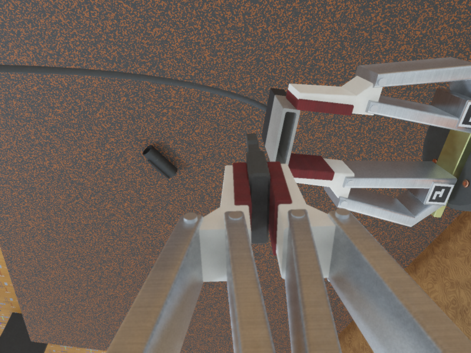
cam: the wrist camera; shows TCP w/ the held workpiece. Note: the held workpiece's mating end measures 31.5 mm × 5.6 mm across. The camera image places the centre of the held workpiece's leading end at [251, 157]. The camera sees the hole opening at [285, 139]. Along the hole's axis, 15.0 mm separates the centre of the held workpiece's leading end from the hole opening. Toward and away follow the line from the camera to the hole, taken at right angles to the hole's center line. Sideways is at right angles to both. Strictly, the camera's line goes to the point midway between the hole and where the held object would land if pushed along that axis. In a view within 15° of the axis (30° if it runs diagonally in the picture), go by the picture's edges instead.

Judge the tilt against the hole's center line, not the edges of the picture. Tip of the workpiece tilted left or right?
Right

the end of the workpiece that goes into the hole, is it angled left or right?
right
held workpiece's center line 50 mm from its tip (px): [258, 207]

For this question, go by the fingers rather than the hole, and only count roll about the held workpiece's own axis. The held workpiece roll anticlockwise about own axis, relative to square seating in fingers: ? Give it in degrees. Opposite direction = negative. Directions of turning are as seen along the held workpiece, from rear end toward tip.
0
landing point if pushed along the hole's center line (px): [248, 147]

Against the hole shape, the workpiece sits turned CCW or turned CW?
CCW

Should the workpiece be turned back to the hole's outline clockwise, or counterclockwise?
clockwise

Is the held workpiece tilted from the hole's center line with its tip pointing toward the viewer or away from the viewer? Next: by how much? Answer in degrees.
toward, 1°
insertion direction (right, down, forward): [-0.06, -0.44, 0.89]
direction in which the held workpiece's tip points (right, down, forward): [-0.03, -0.47, 0.88]
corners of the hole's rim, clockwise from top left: [285, 111], [296, 112], [285, 164], [274, 163]
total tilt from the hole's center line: 3°
